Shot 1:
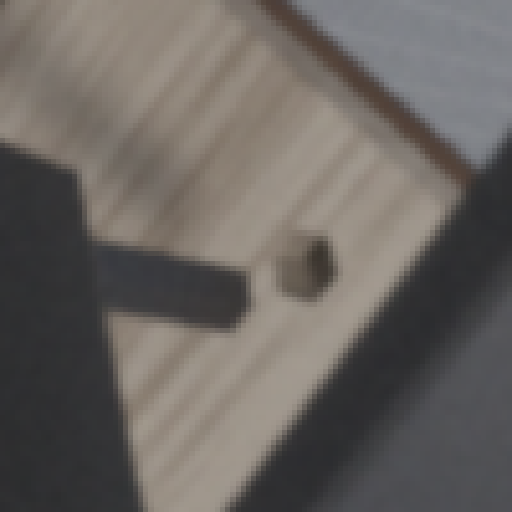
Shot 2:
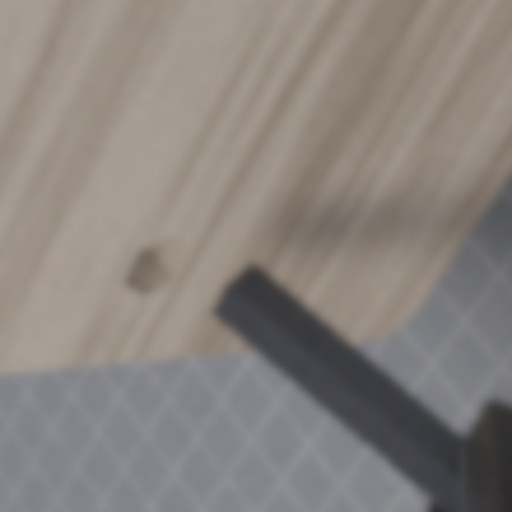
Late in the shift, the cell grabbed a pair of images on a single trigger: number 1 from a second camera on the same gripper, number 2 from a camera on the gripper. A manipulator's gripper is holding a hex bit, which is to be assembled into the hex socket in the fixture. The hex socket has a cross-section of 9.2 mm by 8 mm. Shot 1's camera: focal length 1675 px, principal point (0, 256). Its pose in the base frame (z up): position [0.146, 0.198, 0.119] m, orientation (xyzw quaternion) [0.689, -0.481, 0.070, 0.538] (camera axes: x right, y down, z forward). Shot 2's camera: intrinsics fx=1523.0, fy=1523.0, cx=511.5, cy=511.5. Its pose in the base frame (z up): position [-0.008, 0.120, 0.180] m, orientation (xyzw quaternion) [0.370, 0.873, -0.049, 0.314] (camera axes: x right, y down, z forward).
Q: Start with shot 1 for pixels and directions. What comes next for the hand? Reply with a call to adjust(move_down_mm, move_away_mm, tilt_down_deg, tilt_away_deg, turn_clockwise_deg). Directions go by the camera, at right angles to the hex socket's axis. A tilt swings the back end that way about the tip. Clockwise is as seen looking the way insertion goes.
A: adjust(-2.7, -4.8, 12, -12, 1)
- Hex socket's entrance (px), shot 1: (304, 266)
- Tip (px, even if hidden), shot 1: (229, 299)
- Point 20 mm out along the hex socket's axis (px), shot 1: (220, 275)
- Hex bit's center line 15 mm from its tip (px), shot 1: (136, 281)
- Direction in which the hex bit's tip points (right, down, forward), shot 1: [0.74, 0.14, 0.65]
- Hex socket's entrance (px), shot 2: (158, 266)
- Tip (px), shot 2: (235, 289)
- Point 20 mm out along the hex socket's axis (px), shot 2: (258, 389)
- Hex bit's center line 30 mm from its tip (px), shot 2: (443, 464)
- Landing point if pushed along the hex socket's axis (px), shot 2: (185, 229)
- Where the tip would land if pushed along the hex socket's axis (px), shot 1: (269, 293)
